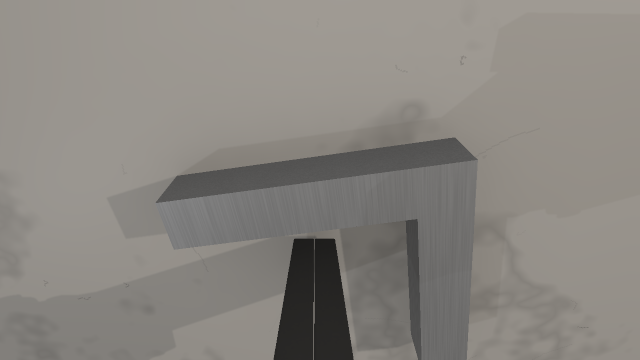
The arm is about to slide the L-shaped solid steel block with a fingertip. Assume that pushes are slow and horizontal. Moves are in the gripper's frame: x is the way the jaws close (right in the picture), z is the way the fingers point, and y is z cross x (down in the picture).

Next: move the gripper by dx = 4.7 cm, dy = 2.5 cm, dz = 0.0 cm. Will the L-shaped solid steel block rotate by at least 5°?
Yes.

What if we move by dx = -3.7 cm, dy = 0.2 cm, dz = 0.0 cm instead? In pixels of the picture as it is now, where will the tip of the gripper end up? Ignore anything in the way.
(202, 269)

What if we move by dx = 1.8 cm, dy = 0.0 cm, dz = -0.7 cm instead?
(371, 277)
